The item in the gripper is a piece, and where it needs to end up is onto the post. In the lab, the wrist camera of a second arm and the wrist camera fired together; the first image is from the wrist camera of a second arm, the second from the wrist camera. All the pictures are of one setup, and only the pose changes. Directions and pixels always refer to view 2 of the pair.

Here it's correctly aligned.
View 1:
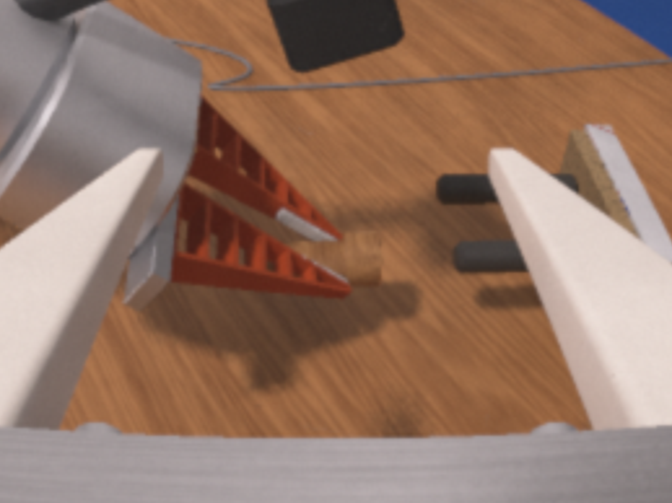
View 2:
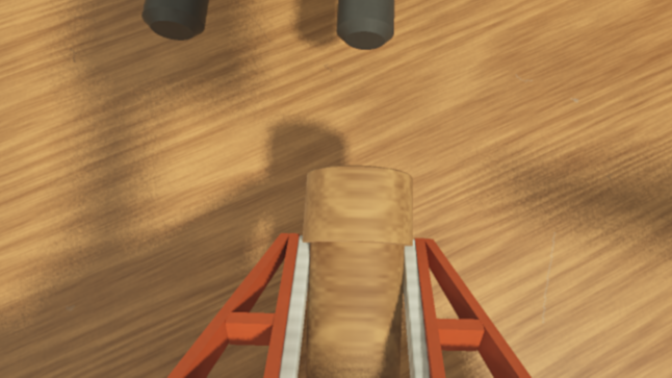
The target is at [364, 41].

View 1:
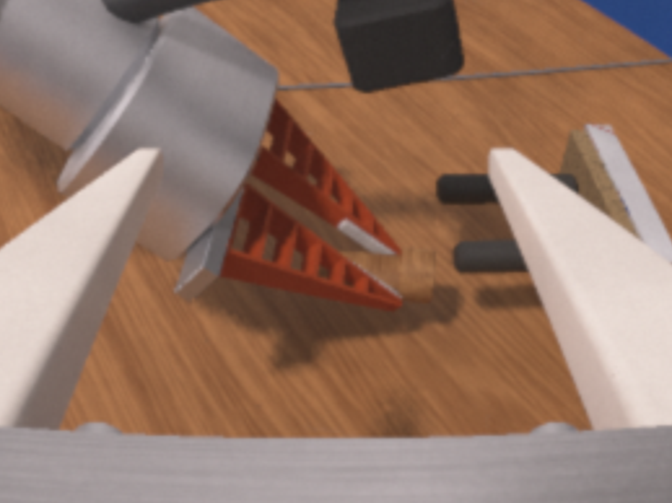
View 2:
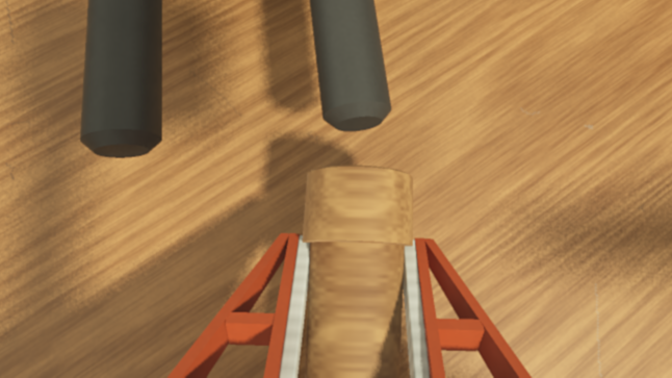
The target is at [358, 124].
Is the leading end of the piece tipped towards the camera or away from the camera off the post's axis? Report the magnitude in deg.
0°

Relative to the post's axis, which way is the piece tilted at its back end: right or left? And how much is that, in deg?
Left, 10°

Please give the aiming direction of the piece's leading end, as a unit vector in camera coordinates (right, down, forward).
[0.03, -0.95, 0.32]

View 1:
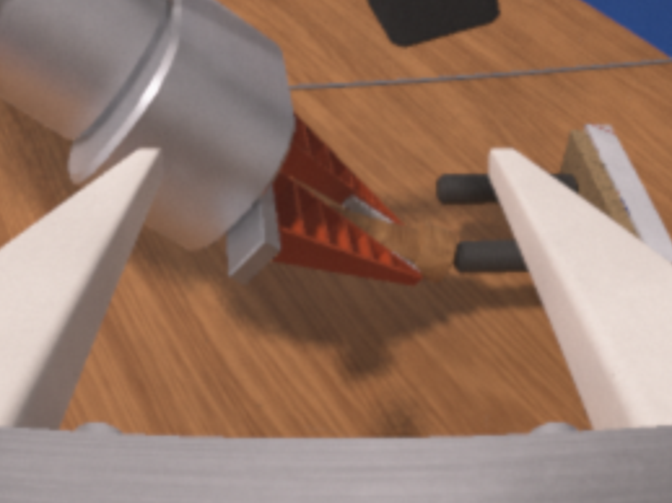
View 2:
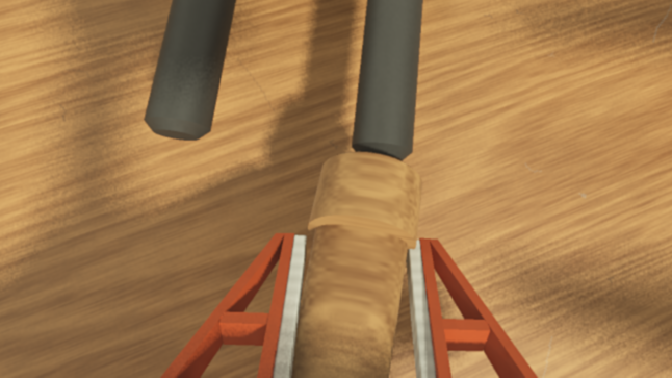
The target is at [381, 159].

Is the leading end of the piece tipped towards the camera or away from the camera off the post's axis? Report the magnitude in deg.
Away, 18°

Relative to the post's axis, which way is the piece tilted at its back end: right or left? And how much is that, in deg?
Left, 4°

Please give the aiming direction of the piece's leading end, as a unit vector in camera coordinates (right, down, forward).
[0.16, -0.81, 0.56]

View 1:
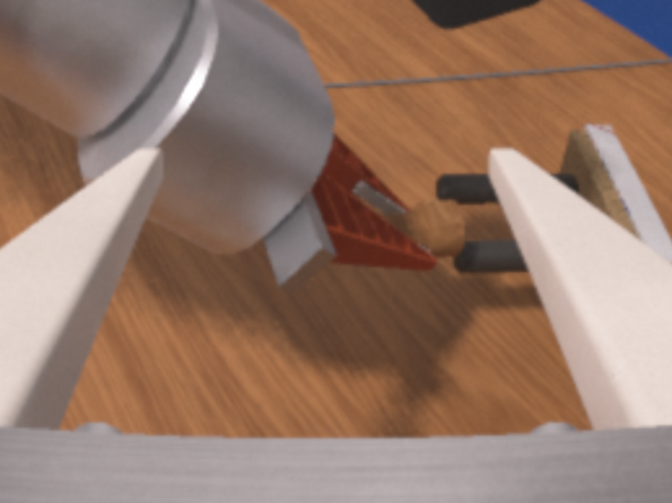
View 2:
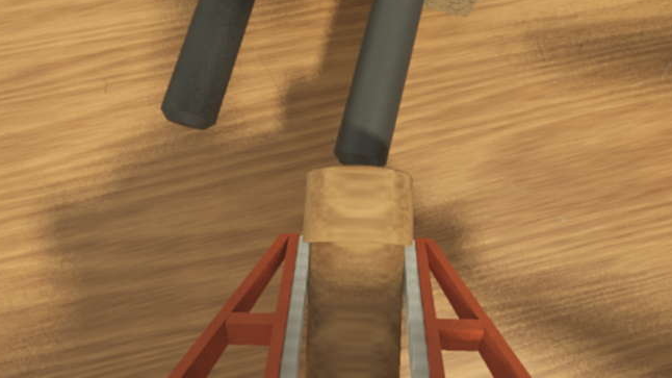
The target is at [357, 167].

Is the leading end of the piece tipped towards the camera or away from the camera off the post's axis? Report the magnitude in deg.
Away, 6°

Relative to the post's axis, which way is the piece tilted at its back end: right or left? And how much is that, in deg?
Right, 11°

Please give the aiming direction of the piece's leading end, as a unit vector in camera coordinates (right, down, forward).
[0.03, -0.95, 0.32]

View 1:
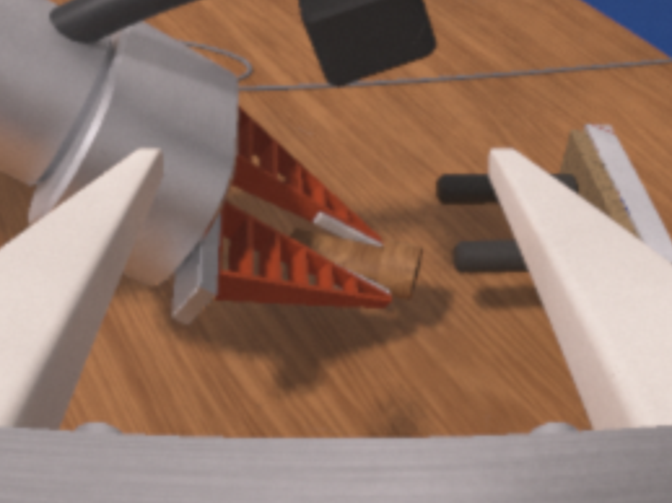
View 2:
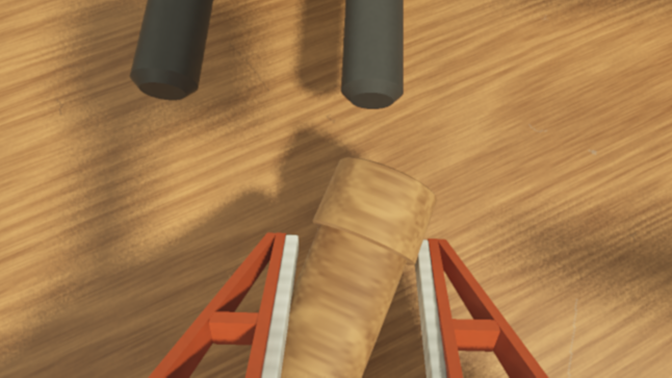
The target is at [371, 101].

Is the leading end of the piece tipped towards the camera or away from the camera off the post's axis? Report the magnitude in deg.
Away, 2°

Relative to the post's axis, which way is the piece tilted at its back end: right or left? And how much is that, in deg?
Left, 20°

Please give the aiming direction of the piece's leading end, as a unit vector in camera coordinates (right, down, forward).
[0.38, -0.86, 0.36]
